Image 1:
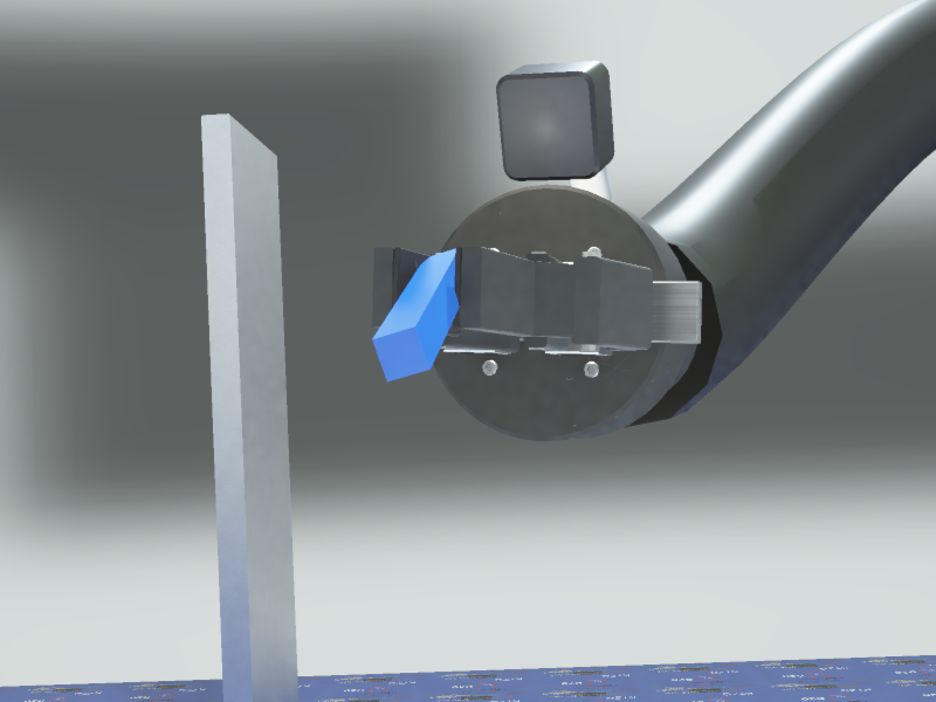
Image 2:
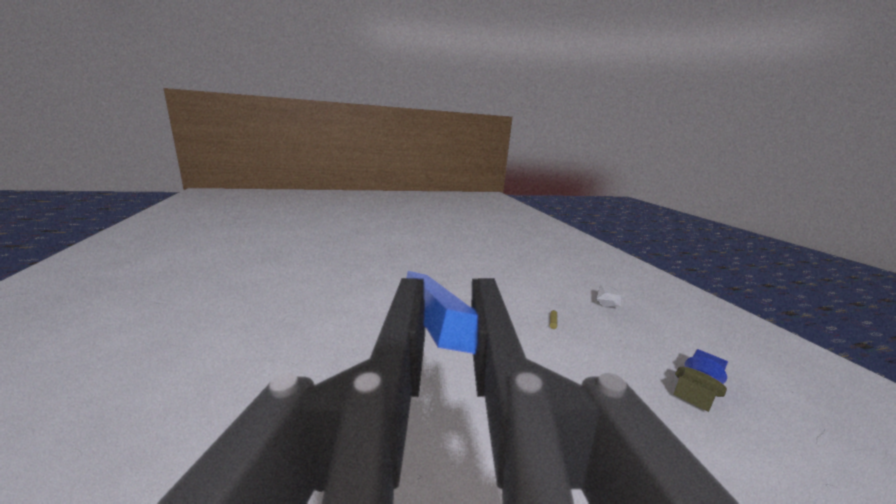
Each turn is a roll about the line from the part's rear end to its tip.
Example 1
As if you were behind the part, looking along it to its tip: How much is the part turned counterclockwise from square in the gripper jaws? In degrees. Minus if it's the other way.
-14
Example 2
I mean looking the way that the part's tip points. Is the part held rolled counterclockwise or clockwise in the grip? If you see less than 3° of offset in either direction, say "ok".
Clockwise
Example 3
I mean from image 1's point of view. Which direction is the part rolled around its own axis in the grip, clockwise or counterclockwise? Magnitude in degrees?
14° counterclockwise
